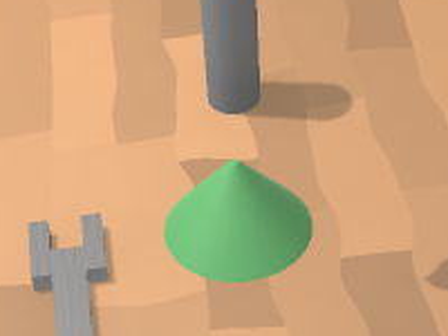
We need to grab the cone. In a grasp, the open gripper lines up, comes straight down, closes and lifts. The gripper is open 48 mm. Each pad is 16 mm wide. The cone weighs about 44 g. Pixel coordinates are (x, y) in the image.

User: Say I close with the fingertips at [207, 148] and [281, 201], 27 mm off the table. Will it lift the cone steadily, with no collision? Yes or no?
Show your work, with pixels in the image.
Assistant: Way in: clear.
The fingers overlap it by 13 mm from their tips.
They meet a corner or a slope.
That's too steep for friction to hold.
Answer: No
